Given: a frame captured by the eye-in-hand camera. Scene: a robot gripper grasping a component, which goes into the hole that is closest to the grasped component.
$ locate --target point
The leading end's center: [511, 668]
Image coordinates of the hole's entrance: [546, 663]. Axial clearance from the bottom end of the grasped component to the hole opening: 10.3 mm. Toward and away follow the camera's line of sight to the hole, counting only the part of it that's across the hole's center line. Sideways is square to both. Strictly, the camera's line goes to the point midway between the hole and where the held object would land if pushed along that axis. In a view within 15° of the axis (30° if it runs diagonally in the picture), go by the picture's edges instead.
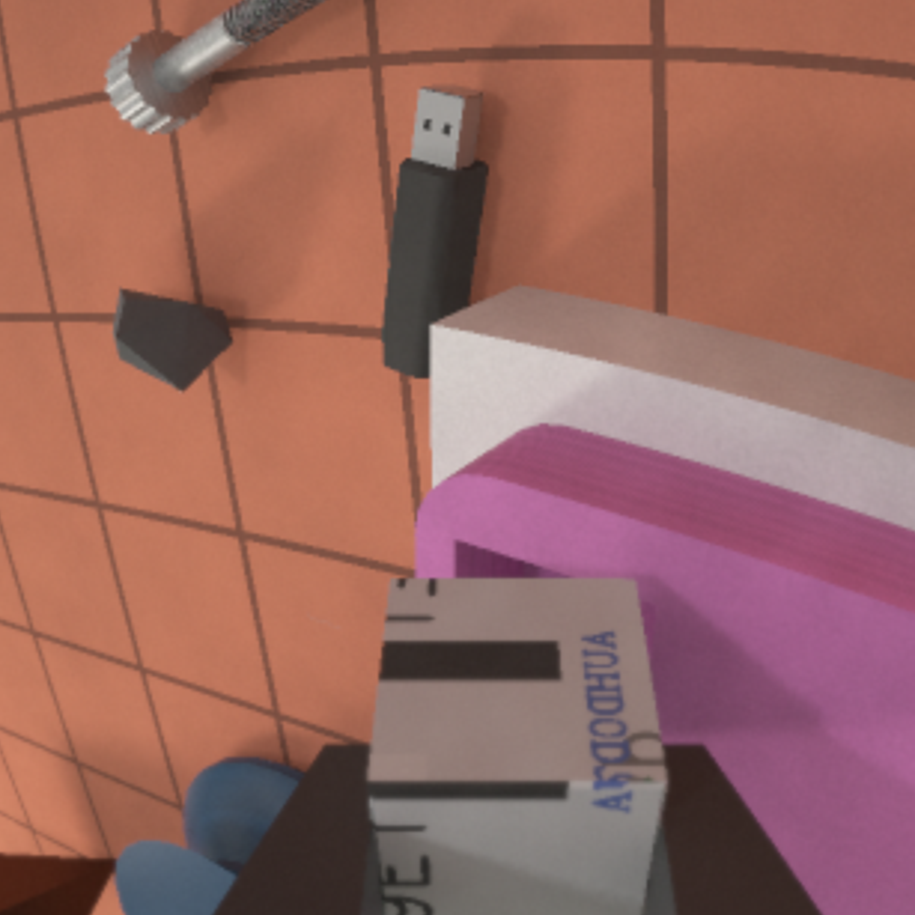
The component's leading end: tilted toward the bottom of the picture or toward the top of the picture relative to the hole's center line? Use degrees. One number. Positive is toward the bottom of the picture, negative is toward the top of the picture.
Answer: -29

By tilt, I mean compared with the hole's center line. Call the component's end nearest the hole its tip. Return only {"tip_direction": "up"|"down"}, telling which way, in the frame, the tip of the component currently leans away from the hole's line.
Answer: {"tip_direction": "up"}

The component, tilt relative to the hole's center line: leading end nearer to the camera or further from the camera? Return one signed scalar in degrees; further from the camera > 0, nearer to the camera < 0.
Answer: 15

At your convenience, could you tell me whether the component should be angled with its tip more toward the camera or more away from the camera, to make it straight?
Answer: Toward

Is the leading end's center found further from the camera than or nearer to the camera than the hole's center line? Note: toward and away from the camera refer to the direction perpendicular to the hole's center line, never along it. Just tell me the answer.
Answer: nearer

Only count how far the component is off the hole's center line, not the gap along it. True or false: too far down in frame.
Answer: False

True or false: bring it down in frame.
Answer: True

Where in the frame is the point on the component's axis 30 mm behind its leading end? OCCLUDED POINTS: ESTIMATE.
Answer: [514, 849]

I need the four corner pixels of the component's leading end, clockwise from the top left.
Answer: [394, 579], [630, 579], [613, 747], [406, 747]

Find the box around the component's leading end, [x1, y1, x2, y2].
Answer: [394, 579, 630, 747]

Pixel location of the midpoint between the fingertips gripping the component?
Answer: [513, 785]

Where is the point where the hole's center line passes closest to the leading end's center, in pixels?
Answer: [507, 702]

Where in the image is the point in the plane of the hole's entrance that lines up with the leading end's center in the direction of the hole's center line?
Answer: [550, 630]
